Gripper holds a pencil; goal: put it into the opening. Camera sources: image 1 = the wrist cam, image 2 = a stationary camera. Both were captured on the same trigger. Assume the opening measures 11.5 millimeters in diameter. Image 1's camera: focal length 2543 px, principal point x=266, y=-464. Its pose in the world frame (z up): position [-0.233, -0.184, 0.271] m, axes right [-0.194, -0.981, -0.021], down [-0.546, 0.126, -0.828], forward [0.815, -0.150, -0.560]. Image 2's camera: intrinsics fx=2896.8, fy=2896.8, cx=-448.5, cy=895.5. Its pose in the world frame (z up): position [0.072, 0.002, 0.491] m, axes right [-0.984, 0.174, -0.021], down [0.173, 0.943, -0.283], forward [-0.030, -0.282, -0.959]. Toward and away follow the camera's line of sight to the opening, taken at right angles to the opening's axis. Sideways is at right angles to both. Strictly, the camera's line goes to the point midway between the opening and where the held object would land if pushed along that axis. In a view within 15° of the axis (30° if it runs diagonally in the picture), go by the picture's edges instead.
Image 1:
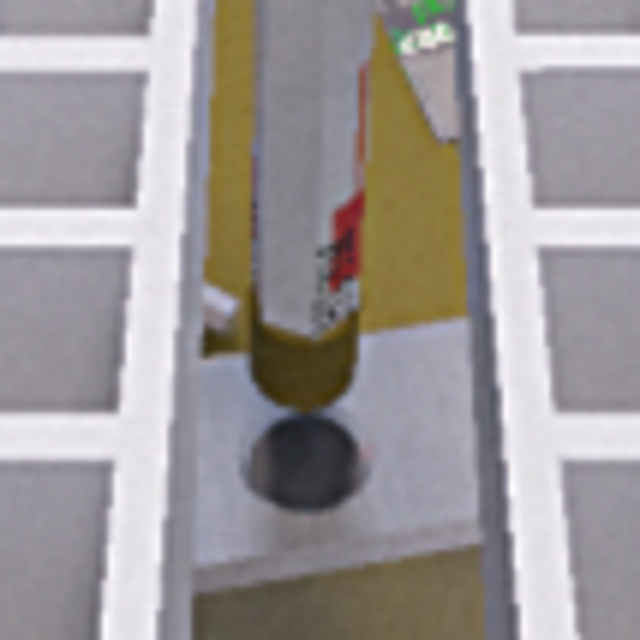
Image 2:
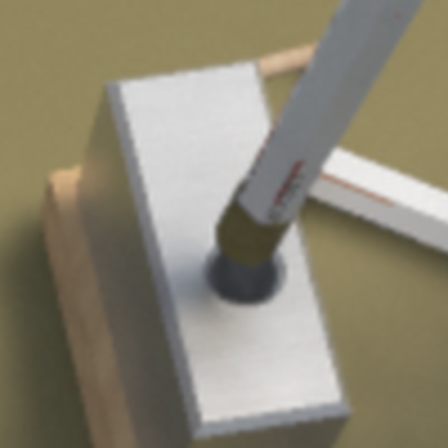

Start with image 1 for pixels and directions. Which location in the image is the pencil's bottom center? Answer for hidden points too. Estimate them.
x=302, y=368

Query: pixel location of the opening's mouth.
x=305, y=454

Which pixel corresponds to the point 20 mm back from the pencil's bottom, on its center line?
x=306, y=247

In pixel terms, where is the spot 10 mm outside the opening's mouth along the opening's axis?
x=304, y=391

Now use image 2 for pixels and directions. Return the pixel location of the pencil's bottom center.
x=244, y=239

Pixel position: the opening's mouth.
x=245, y=270

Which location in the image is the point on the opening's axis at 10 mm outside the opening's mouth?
x=257, y=240

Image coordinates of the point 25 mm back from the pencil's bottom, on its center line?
x=292, y=156

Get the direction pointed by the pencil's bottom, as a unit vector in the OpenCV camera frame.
[-0.07, 0.31, 0.95]

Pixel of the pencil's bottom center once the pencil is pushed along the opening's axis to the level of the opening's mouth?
x=231, y=271

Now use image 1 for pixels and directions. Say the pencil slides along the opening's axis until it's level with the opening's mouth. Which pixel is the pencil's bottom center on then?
x=304, y=435

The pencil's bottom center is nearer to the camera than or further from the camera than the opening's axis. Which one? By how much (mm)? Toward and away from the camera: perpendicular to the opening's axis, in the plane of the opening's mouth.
further, 2.3 mm

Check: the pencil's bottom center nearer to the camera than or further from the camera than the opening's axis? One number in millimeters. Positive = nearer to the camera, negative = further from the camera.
-2.3

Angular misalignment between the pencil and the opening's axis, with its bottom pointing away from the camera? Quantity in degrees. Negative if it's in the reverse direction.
+5

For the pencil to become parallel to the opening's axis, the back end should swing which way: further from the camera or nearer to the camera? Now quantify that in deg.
further, 5 degrees

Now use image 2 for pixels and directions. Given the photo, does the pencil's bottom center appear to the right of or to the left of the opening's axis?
left

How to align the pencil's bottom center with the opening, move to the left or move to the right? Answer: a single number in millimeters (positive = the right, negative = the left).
+2.0

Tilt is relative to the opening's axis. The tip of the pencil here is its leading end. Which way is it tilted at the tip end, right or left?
left

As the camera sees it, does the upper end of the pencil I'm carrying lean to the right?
Yes
